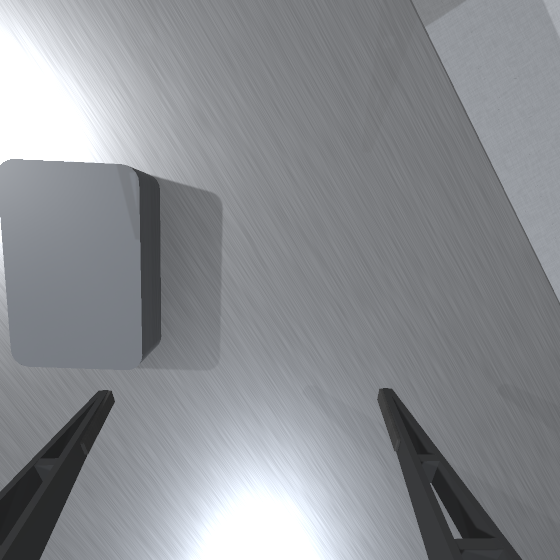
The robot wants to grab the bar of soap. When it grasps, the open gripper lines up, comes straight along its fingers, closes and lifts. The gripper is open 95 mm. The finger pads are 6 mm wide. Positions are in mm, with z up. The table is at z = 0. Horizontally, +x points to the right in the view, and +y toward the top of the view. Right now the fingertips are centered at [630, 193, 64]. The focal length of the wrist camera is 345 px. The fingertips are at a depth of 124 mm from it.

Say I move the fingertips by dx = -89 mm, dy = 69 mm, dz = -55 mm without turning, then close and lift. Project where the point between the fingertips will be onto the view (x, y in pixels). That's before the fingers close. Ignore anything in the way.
[69, 207]

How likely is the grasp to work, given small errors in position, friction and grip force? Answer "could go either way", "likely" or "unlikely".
likely

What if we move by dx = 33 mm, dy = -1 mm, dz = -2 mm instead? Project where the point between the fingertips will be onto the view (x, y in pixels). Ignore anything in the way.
[335, 393]

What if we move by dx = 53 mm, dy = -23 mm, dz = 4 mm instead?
[392, 458]

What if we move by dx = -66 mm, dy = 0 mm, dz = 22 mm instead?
[15, 432]

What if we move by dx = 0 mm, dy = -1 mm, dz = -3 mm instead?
[247, 394]

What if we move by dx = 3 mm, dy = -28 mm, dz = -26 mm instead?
[258, 424]

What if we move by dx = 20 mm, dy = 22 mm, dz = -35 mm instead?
[295, 310]

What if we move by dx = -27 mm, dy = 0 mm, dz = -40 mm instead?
[196, 354]
